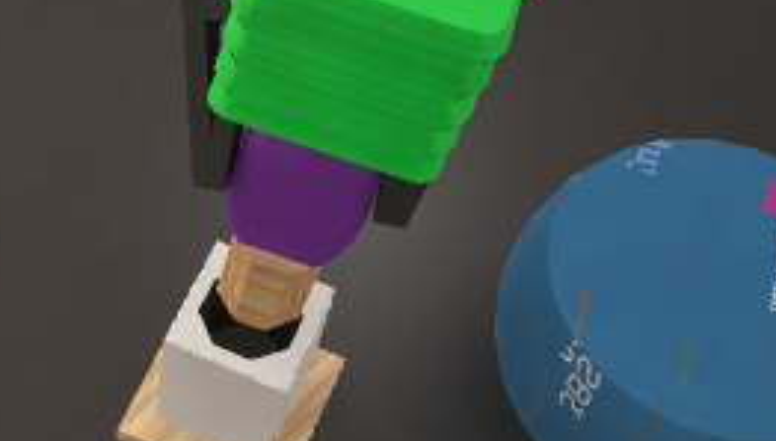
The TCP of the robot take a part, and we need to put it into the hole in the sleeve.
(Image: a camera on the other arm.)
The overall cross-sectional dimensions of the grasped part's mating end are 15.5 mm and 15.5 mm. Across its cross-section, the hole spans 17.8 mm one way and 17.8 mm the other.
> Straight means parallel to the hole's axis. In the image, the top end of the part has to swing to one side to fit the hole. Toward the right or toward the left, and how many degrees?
Toward the left, 4°
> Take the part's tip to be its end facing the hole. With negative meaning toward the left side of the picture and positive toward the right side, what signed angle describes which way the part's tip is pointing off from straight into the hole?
-4°
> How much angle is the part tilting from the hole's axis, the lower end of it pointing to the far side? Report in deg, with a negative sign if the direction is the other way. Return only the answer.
+1
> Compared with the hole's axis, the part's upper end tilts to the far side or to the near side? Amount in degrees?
Near side, 1°
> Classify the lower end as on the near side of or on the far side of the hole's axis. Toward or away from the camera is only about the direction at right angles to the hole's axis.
Far side
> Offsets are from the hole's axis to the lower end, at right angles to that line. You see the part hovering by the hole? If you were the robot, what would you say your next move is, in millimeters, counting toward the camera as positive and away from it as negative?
+2.7 mm
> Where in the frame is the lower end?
(258, 298)
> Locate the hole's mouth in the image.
(251, 313)
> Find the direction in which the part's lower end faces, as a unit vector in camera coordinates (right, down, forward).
[-0.09, 0.45, 0.89]
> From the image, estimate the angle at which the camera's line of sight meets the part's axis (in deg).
31°
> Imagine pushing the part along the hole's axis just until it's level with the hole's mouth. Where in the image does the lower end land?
(257, 302)
